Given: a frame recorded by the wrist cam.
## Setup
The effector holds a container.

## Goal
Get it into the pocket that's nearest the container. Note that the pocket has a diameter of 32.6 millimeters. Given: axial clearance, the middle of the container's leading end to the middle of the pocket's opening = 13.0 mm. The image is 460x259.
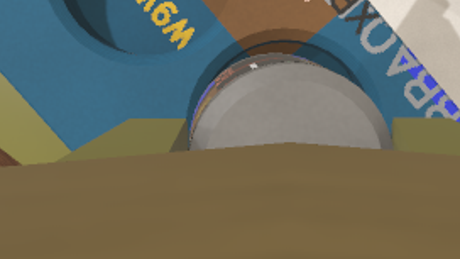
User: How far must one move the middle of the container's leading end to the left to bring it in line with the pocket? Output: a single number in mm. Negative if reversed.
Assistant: -2.1

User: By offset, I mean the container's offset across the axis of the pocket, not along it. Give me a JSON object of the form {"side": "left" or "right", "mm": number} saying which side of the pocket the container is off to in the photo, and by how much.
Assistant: {"side": "left", "mm": 2.1}
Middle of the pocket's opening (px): [285, 128]
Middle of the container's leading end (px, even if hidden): [274, 136]
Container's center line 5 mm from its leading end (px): [276, 140]
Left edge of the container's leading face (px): [202, 137]
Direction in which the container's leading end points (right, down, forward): [-0.10, -0.18, 0.98]
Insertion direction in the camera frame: [-0.02, -0.10, 0.99]
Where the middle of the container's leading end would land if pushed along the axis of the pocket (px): [273, 131]
